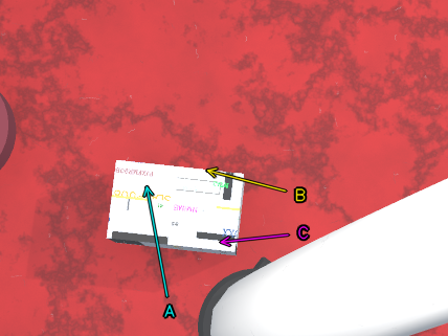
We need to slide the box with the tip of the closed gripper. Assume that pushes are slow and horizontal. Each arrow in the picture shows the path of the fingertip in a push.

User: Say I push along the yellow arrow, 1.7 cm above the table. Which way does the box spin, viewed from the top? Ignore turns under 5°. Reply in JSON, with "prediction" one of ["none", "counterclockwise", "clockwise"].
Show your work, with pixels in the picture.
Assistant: The push goes from [285, 191] to [207, 170].
In the picture, it goes mostly left.
The center of mass is at [177, 209].
The push's line passes above the center of mass.
Pushing left, above the center of mass, turns it counterclockwise.
Answer: {"prediction": "counterclockwise"}
